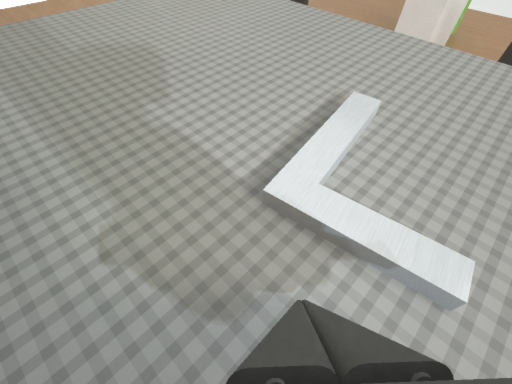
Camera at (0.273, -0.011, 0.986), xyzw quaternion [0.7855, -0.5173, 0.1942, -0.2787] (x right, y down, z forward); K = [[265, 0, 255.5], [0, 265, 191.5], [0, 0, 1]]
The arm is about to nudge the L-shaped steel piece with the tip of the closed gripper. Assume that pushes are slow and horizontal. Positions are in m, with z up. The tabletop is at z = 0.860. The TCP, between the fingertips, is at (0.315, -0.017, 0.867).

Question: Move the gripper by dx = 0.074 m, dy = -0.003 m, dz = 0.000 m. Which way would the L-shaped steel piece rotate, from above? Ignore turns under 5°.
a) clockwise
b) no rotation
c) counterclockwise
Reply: b

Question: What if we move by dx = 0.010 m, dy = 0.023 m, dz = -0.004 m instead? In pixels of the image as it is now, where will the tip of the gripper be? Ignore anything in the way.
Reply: (261, 268)

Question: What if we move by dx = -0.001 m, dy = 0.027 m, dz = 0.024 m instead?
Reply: (243, 258)

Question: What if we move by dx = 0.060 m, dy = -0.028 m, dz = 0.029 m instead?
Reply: (406, 184)

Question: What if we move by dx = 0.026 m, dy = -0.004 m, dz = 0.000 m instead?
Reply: (324, 256)

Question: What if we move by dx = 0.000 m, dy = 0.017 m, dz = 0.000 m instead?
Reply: (264, 288)
